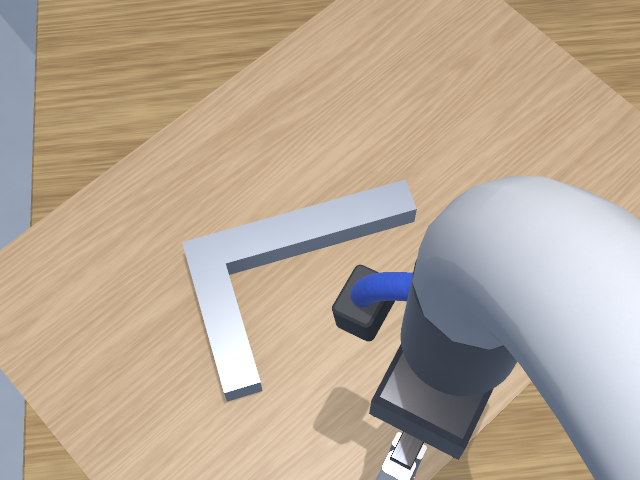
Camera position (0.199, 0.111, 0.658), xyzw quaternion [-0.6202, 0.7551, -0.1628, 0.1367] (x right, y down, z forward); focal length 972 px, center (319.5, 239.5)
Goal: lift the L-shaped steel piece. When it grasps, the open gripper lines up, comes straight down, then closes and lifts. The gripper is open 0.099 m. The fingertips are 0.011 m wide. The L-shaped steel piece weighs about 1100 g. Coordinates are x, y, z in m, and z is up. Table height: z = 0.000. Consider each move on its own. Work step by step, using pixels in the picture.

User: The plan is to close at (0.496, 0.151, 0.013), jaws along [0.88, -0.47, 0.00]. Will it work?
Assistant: Open fingertips: (168, 314) and (214, 195)
Their height above the table: 0.013 m
Way in: clear.
The fingers overlap it by 0.009 m from their tips.
They meet a corner or a slope.
That's too steep for friction to hold.
Answer: No.

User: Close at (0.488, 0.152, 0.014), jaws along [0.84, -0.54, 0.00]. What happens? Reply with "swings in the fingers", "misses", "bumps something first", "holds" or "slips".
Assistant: Open fingertips: (161, 323) and (218, 206)
Their height above the table: 0.014 m
Way in: clear.
The fingers overlap it by 0.008 m from their tips.
They meet a corner or a slope.
That's too steep for friction to hold.
Answer: slips
